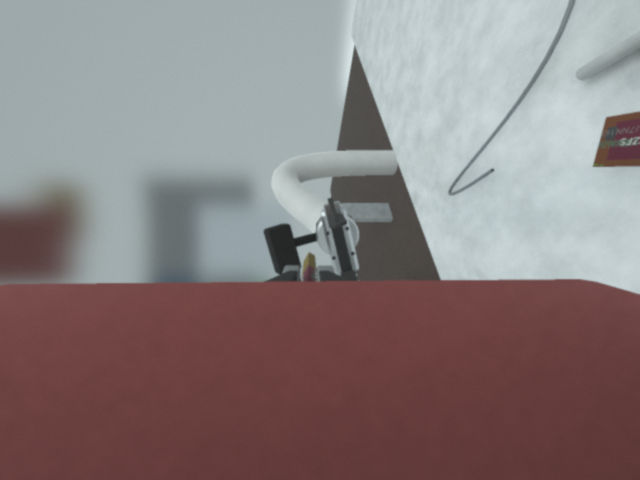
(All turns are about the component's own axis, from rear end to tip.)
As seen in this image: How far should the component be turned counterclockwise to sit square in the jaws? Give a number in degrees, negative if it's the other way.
29
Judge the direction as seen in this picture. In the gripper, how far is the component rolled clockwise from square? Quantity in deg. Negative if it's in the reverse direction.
29
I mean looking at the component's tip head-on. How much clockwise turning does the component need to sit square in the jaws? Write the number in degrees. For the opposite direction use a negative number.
29
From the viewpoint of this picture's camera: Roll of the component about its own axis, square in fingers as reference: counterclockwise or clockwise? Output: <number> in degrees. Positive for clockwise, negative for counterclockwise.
29
